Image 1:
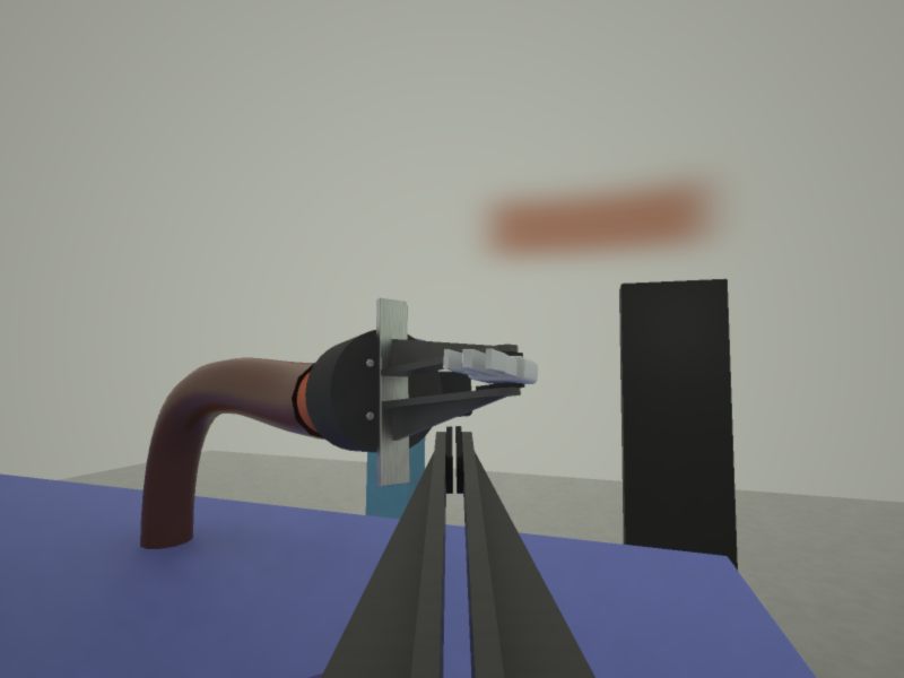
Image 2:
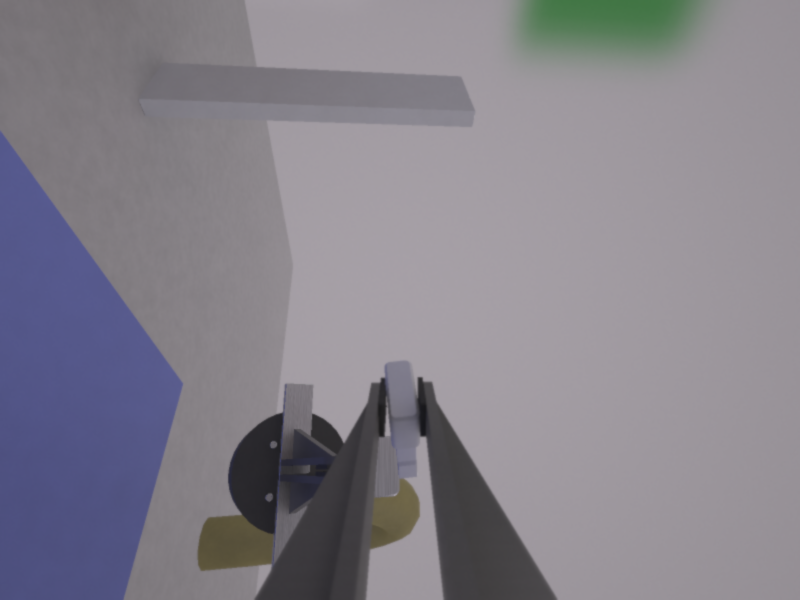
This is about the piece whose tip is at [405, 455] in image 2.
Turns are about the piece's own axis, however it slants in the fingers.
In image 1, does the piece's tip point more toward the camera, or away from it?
Toward
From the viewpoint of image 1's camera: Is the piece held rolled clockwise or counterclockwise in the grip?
Clockwise
